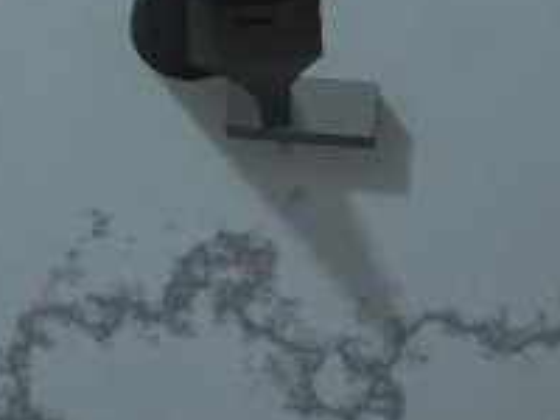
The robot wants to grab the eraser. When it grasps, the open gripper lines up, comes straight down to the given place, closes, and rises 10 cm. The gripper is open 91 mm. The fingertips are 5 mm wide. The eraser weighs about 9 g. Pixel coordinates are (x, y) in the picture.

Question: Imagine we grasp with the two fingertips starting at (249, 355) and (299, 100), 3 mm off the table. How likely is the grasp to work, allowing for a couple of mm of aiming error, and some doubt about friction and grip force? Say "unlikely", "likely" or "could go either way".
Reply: unlikely
